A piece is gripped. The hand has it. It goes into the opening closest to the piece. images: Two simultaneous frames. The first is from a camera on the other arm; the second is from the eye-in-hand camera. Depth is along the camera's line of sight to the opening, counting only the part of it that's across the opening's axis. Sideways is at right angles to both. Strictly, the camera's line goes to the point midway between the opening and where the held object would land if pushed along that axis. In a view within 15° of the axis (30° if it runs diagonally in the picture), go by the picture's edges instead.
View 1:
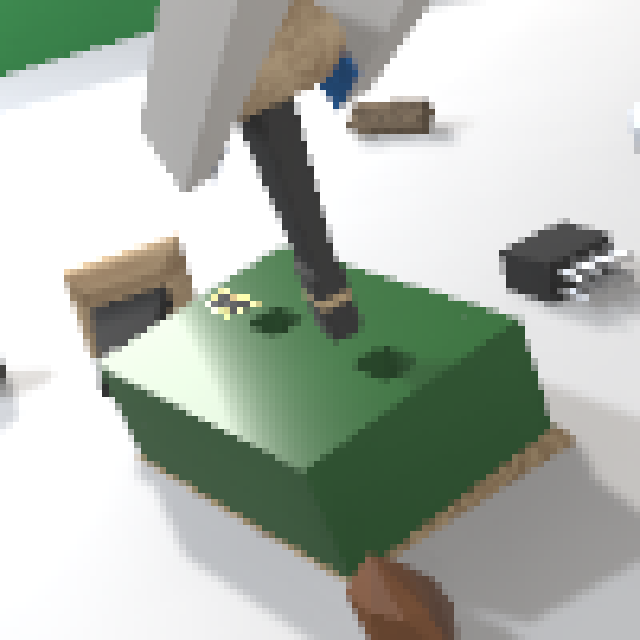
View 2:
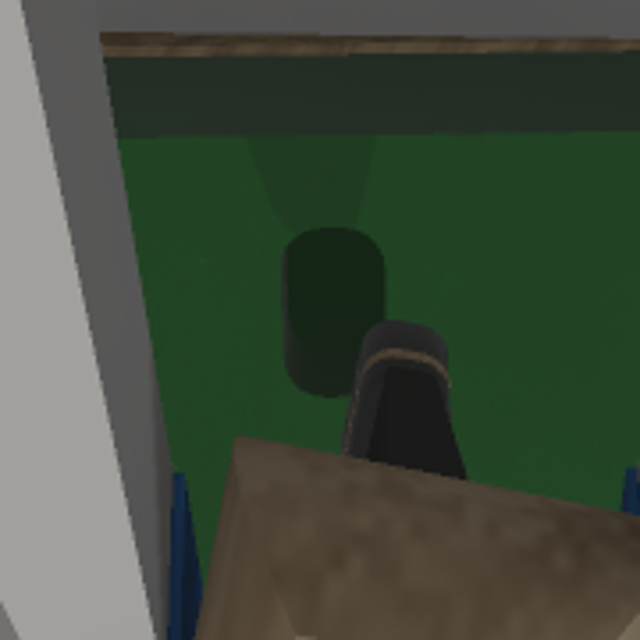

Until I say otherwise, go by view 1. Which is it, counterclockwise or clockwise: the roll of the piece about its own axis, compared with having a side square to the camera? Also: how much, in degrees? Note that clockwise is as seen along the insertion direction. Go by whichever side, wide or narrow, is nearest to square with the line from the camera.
Can't tell exactly from this view: probably between 24° clockwise and 21° counterclockwise. A closer look or another angle would help.

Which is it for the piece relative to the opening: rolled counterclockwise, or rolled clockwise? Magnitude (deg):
clockwise, 13°

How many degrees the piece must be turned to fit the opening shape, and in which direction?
13° counterclockwise

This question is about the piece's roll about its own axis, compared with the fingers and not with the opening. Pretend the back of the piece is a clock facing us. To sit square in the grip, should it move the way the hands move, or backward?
It should move backward, 13°.
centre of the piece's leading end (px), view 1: (340, 326)
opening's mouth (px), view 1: (385, 363)
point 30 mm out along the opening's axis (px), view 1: (337, 227)
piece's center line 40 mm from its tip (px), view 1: (272, 137)
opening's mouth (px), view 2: (334, 314)
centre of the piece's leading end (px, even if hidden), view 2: (394, 394)
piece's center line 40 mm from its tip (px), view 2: (394, 615)
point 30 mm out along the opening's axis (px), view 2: (326, 453)
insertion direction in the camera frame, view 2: [-0.01, -0.49, 0.87]
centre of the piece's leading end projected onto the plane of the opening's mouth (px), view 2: (394, 348)
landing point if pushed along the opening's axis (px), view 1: (357, 372)

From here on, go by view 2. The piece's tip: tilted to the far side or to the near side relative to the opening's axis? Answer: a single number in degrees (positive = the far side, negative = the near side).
0
